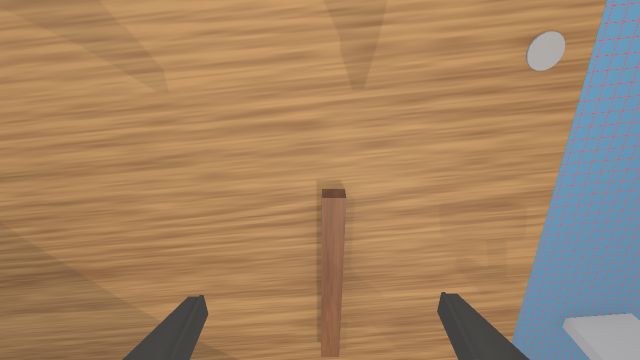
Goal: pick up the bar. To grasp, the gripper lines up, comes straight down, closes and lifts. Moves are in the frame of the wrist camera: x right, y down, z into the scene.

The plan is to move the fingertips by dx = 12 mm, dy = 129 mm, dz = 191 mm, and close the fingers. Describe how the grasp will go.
It's held firmly, and lifts cleanly.
